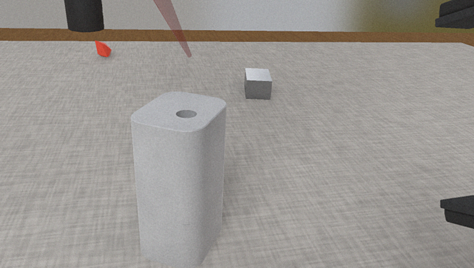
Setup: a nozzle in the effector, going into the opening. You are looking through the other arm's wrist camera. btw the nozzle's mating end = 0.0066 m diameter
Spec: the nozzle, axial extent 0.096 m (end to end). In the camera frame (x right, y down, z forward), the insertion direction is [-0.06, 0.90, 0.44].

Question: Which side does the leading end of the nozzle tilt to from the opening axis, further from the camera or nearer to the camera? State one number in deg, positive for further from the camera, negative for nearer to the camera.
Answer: 29

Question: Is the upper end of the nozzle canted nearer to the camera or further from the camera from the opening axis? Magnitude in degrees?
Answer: Nearer, 29°

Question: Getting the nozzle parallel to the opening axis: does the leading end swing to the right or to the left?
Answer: Left

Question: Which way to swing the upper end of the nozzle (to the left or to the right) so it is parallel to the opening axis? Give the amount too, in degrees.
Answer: Right, 20°

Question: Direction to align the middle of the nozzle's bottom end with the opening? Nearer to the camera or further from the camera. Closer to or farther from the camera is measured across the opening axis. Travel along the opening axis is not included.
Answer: Further

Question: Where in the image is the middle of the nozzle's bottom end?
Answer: (189, 55)

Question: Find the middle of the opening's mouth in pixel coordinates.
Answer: (186, 113)

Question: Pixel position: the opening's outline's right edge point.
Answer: (196, 113)

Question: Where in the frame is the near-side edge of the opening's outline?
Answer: (186, 118)

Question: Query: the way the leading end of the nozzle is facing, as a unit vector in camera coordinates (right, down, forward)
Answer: [0.23, 0.53, 0.82]

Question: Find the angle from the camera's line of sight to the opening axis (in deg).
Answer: 67°

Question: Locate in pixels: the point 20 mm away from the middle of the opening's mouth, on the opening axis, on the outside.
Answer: (186, 55)

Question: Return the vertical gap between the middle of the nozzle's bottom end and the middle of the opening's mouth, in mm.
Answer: 21 mm

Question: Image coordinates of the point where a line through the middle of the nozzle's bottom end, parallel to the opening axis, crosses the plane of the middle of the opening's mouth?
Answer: (189, 118)

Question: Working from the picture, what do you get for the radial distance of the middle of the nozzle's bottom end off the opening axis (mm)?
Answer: 4 mm
